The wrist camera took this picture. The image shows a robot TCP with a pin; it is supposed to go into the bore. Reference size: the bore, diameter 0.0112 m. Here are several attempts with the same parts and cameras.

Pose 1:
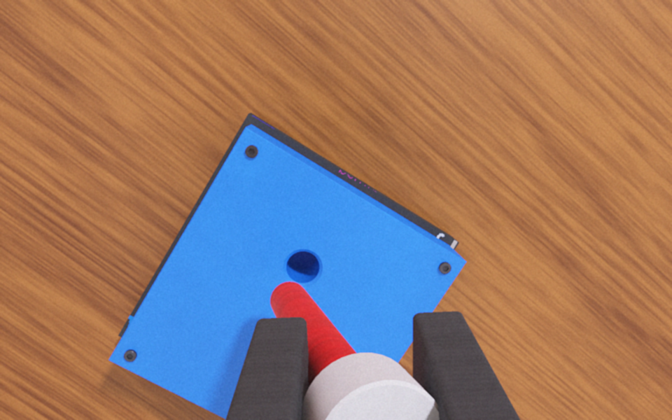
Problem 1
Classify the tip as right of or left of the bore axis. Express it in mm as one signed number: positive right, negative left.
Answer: -4.2
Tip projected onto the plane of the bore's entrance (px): (290, 274)
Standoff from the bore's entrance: 23.6 mm

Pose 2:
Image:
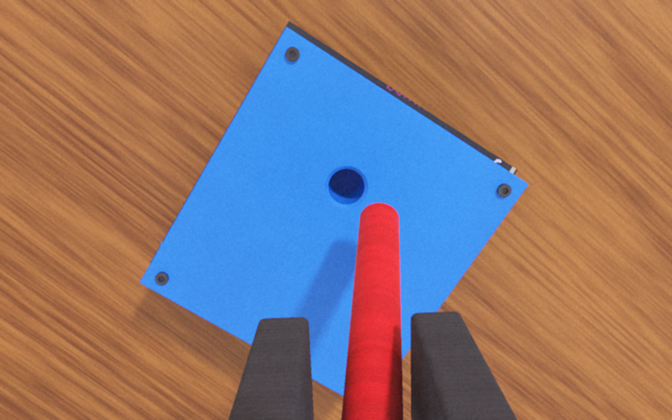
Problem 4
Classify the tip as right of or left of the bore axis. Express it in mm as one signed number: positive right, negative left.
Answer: 8.7
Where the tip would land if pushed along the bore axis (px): (374, 205)
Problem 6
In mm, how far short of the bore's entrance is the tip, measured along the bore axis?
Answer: Unclear when looking along the axis: roughly 6 to 24 mm. A look from the side would help.

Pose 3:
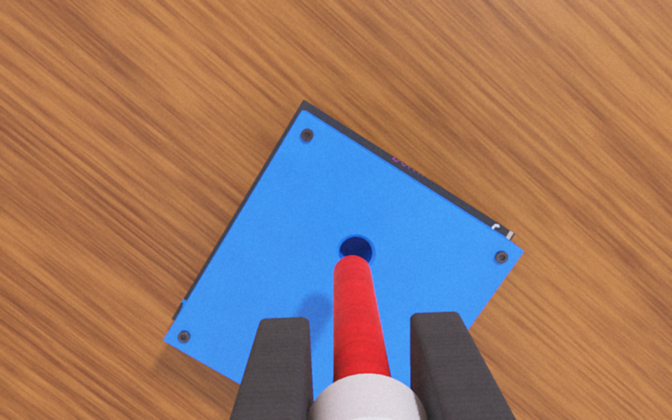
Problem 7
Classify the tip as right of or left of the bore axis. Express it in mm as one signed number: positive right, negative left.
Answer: -1.7
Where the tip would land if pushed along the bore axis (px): (350, 253)
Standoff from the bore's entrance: 21.7 mm

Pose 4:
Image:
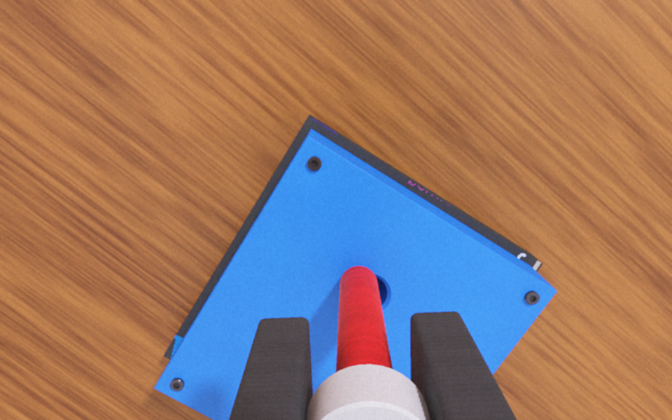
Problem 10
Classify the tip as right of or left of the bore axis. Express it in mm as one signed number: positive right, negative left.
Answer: -2.5
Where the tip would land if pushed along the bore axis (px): (358, 283)
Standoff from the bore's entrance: 0.5 mm

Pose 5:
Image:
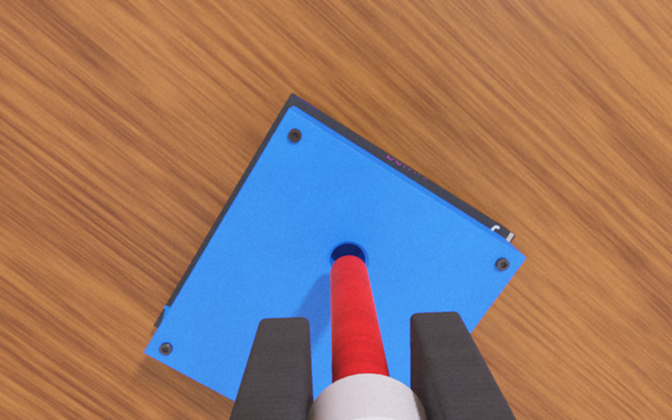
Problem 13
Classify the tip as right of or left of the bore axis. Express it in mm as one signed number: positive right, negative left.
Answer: 0.0
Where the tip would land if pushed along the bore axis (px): (347, 261)
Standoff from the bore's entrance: 10.7 mm

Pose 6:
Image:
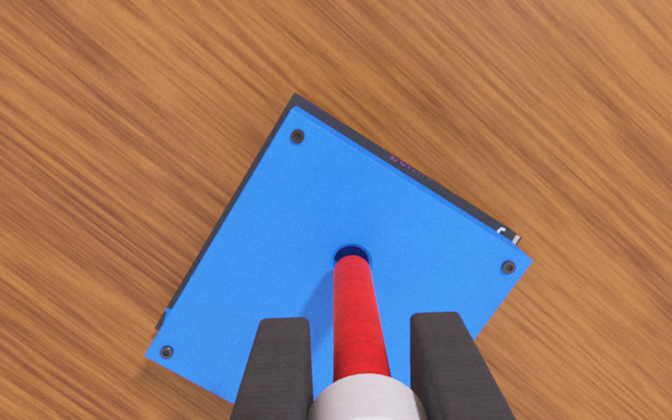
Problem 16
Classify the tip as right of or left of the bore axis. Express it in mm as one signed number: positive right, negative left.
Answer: 0.0
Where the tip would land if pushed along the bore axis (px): (351, 264)
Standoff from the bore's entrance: 8.0 mm

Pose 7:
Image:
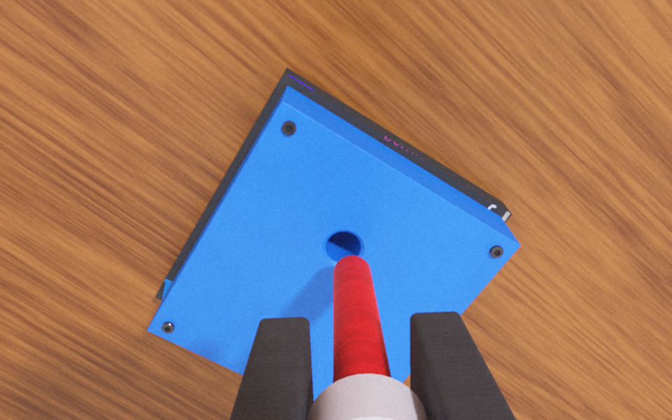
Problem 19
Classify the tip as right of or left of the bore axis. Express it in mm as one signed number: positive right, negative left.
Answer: 2.2
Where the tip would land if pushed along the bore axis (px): (350, 251)
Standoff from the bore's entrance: 13.4 mm

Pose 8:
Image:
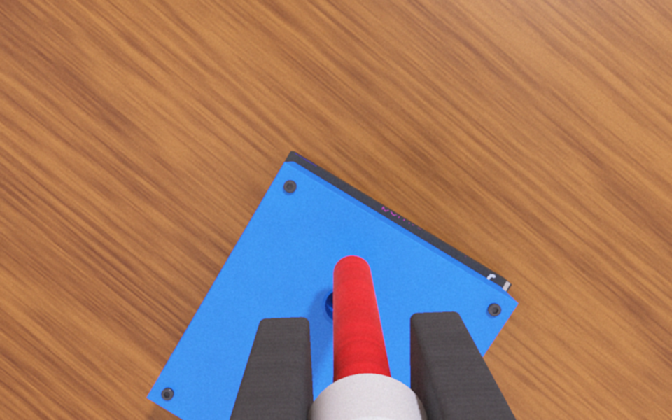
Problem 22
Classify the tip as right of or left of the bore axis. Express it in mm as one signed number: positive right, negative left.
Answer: 3.5
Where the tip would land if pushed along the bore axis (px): (353, 263)
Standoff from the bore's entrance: 14.5 mm
